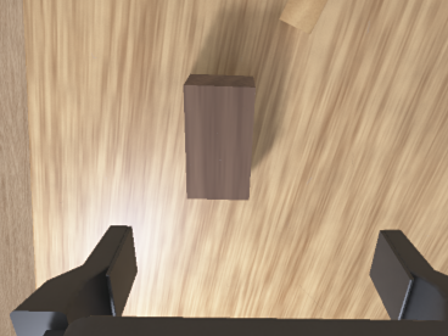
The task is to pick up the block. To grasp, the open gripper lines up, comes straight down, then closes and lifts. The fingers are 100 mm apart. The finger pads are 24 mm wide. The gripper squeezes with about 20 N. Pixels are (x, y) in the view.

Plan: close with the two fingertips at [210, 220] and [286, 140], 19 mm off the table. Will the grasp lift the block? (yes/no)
no
